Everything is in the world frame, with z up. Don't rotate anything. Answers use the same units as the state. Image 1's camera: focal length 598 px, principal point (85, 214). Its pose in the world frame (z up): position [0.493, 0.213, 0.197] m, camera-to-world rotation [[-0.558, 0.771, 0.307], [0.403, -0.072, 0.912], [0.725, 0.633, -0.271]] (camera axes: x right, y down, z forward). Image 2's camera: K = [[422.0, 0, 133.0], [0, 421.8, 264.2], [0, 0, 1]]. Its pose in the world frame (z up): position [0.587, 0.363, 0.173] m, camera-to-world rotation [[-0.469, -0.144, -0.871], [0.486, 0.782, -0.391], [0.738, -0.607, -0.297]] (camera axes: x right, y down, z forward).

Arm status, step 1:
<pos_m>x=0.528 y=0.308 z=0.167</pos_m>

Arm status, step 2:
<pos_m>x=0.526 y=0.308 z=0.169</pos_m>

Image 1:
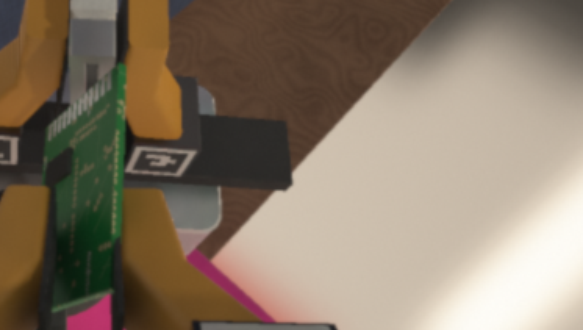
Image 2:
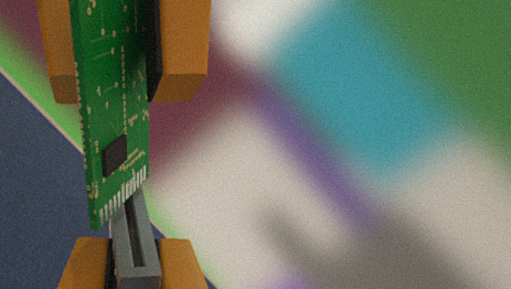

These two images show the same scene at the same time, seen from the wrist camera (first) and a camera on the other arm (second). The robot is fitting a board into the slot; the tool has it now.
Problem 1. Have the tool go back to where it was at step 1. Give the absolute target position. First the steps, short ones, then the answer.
Now at x=0.526 y=0.308 z=0.169
Move by x=0.002 y=0.000 z=-0.002
x: 0.526 + 0.002 = 0.528
y: 0.308 + 0.000 = 0.308
z: 0.169 - 0.002 = 0.167
Answer: x=0.528 y=0.308 z=0.167
